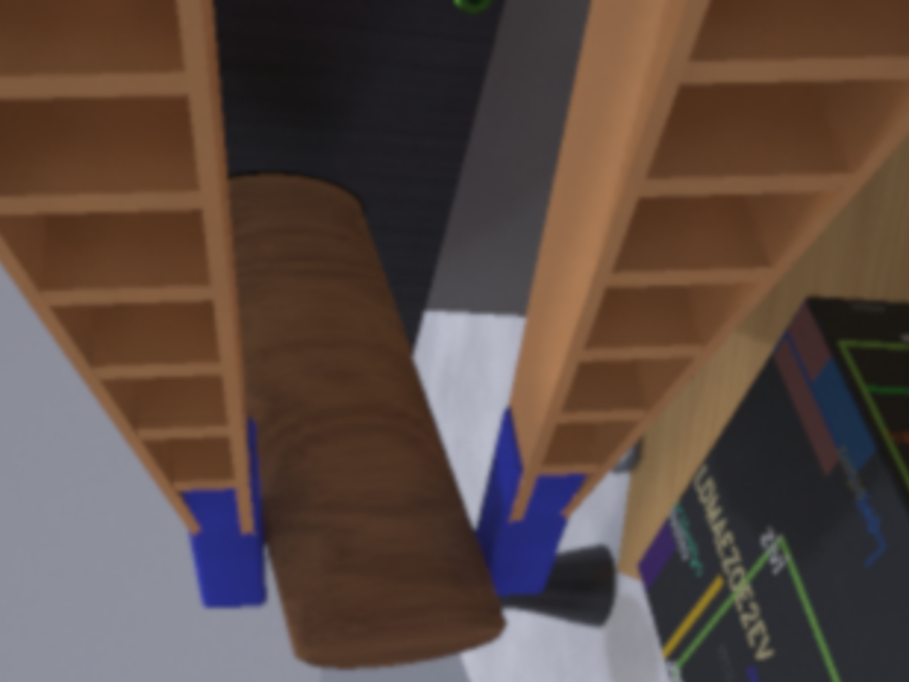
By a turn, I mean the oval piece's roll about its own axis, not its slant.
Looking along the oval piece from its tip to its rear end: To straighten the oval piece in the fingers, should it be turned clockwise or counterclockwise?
Clockwise
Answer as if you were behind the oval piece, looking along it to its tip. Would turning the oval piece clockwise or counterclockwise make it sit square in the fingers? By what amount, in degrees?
12° counterclockwise
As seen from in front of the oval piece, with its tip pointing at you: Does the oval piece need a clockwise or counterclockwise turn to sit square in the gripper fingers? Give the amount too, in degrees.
12° clockwise
